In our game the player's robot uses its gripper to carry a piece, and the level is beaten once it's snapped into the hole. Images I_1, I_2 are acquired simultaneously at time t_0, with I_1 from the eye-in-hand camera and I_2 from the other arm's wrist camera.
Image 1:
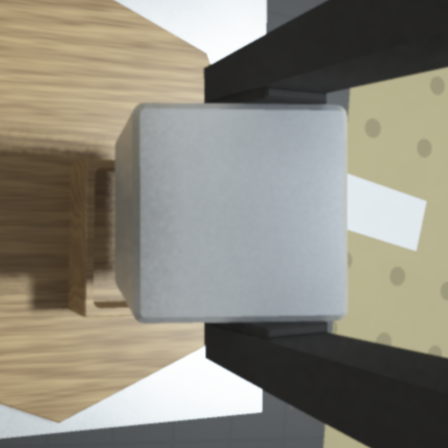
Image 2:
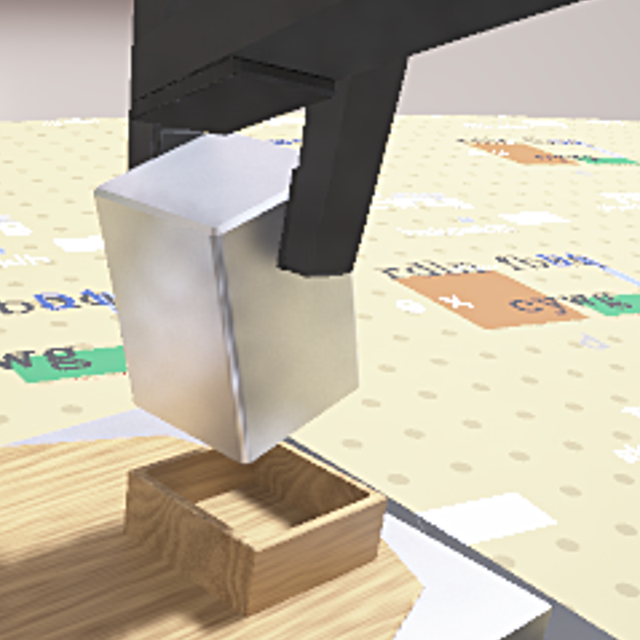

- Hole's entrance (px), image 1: (159, 238)
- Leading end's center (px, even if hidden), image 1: (189, 212)
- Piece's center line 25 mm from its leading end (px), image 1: (208, 212)
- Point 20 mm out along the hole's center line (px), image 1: (189, 240)
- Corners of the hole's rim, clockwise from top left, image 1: (95, 167), (220, 172), (219, 304), (93, 308)
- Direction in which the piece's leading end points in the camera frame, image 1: [-0.08, 0.01, 1.00]
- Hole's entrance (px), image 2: (258, 483)
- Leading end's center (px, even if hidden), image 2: (246, 397)
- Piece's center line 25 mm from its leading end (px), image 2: (234, 303)
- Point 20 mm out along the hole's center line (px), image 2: (267, 404)
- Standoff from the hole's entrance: 1.88 cm
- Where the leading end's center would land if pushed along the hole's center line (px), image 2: (238, 471)
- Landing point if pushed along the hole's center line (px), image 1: (160, 212)
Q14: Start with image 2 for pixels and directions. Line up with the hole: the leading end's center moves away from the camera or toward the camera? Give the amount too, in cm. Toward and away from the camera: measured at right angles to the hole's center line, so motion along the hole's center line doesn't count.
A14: 0.51 cm toward
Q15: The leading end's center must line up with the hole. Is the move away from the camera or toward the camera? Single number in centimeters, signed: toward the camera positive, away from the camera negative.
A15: 0.51
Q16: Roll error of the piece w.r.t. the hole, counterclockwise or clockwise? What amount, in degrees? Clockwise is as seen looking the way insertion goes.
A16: 0.9° counterclockwise
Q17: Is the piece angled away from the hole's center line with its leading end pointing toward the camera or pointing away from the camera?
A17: Away
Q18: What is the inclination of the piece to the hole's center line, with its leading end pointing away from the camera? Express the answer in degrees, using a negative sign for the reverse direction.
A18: 11.8
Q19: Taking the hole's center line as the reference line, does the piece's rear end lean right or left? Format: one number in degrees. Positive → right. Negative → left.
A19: -10.6
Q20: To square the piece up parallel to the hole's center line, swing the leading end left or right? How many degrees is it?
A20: 10.6° left
